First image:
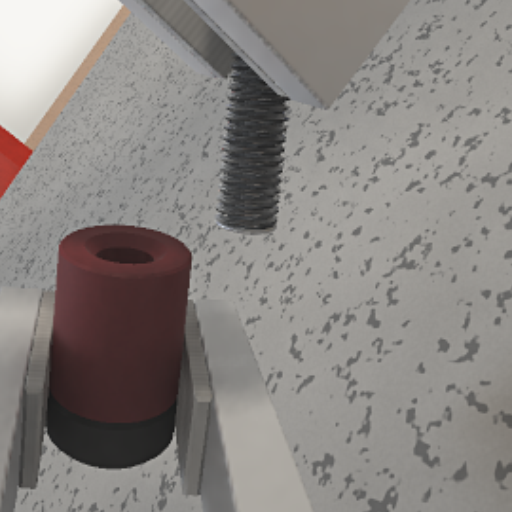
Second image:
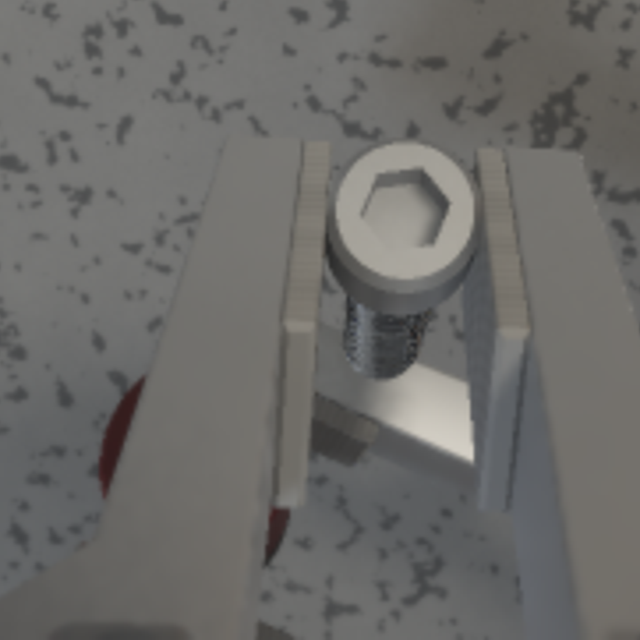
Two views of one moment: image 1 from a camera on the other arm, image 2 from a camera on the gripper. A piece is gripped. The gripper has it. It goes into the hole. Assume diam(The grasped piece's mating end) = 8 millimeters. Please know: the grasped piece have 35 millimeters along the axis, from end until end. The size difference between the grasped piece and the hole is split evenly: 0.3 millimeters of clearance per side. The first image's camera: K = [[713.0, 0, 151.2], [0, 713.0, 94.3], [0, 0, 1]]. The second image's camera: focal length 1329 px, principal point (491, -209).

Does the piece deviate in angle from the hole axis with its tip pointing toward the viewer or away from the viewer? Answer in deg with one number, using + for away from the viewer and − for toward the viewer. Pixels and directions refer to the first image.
-1

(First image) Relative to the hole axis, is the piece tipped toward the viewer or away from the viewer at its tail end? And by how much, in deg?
away, 1 degree

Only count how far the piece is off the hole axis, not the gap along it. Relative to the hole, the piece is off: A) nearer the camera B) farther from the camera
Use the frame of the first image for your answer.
A

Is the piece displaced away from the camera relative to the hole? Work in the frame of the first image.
No
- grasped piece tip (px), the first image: (245, 225)
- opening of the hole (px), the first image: (125, 247)
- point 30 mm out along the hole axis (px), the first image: (144, 39)
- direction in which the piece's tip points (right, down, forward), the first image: [-0.08, 0.99, 0.14]
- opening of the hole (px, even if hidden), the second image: (199, 451)
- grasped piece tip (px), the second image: (382, 339)
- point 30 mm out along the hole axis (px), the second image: (189, 370)
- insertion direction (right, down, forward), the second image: [-0.14, 0.61, 0.78]
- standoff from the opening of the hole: 9.0 mm
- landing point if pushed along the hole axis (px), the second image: (375, 364)
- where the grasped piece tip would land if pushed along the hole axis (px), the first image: (237, 292)
